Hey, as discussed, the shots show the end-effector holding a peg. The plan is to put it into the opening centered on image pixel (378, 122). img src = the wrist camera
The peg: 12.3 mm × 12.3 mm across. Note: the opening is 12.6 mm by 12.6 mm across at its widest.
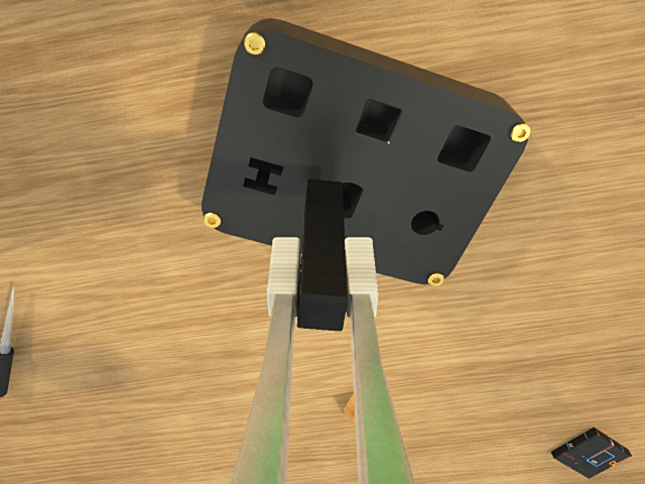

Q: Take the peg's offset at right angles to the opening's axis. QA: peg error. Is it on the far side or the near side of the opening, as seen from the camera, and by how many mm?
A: Far side, 20.3 mm
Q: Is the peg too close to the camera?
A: No.
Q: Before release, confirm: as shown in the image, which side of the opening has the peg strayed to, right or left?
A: Left
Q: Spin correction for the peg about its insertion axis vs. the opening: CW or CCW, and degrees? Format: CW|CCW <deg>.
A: CW 12
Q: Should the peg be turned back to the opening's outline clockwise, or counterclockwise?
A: clockwise
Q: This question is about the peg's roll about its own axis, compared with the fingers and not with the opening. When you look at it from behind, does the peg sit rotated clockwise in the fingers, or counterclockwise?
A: clockwise
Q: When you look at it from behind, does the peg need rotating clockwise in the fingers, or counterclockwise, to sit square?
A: counterclockwise
